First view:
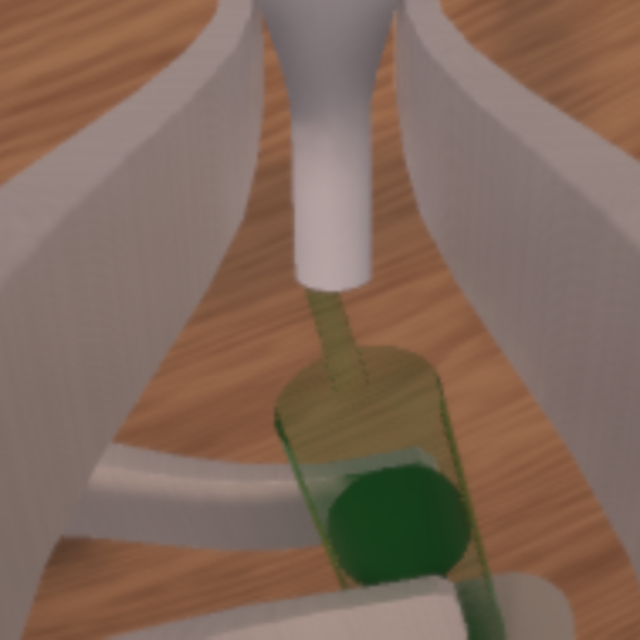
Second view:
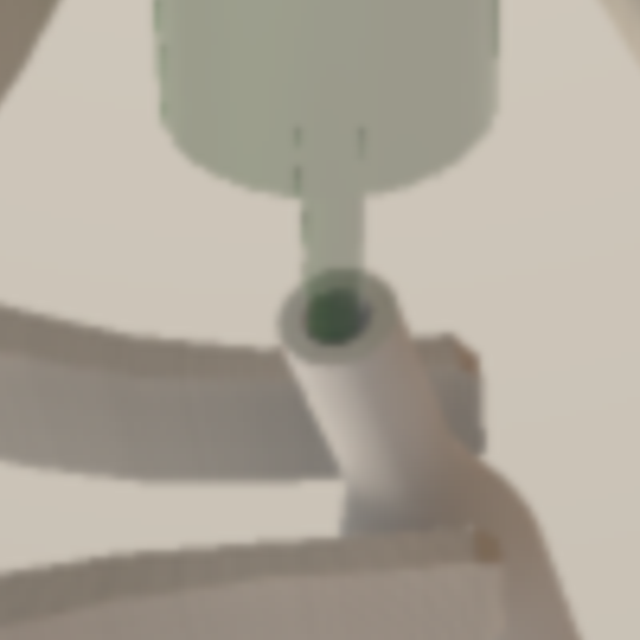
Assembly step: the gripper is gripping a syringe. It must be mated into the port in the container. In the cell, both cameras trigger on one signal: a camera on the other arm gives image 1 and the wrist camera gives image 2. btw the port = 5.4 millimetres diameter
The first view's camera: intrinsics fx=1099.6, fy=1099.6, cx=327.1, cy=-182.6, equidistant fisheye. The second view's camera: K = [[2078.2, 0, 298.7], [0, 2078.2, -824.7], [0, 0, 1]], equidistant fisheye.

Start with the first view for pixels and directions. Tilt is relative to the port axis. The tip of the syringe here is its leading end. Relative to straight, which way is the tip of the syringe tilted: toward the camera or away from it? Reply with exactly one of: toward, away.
toward
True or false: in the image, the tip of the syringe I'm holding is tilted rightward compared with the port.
False
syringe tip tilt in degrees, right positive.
-12
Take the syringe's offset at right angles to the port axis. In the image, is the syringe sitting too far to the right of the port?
No
